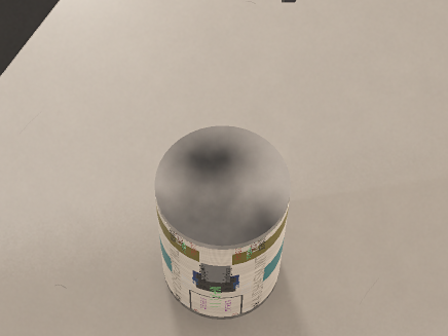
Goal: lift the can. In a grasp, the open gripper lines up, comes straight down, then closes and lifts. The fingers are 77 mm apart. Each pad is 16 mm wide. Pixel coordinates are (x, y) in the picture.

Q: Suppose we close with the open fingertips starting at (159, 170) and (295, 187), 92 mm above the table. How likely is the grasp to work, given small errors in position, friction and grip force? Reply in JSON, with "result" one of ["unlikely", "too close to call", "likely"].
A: {"result": "too close to call"}
